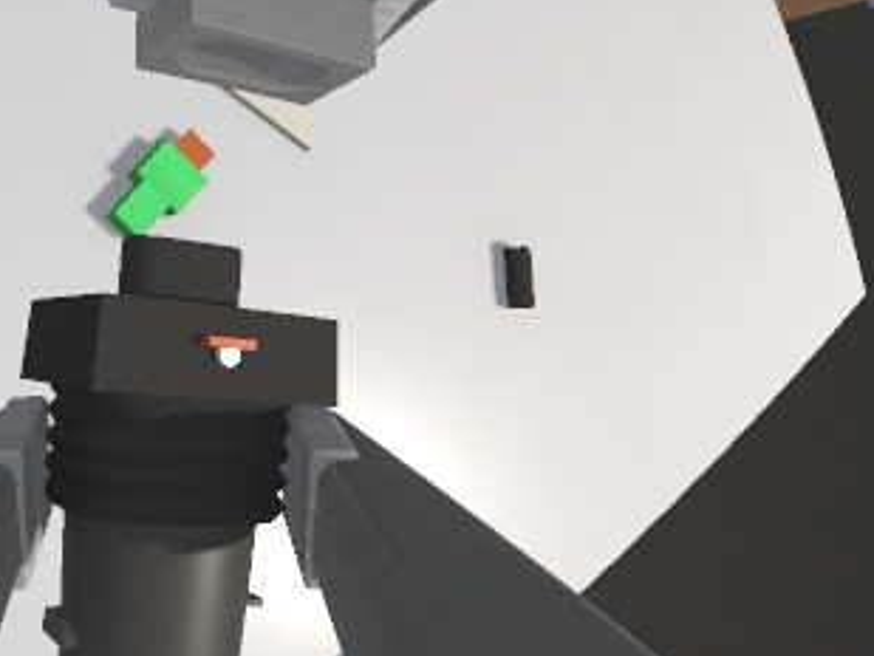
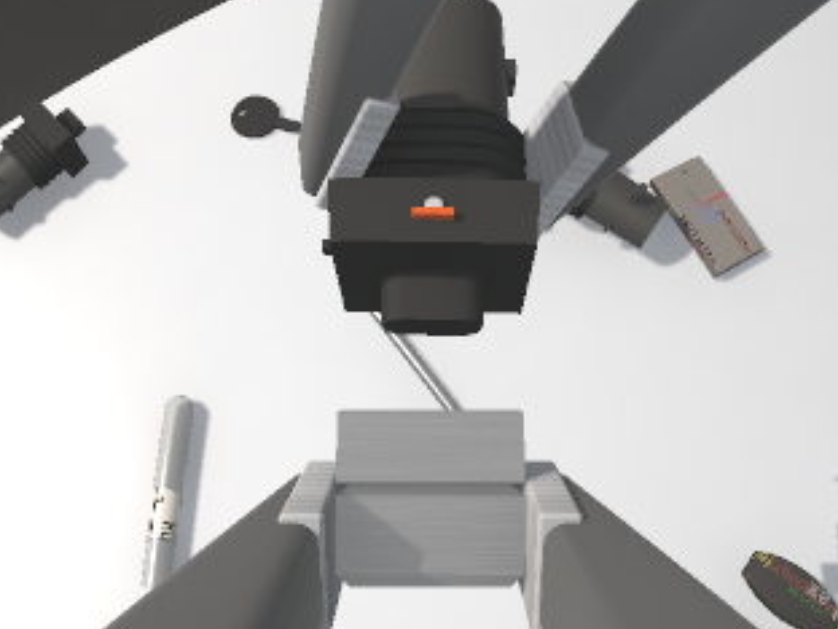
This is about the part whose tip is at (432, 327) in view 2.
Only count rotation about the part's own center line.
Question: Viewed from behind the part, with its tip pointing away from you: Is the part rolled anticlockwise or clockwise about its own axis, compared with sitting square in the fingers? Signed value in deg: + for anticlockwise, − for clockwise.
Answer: -25

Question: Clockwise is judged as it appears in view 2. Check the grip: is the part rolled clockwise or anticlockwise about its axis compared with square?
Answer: anticlockwise

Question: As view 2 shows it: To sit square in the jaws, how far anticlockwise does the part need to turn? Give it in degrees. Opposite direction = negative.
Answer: -25

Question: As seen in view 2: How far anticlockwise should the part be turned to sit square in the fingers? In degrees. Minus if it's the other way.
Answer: -25
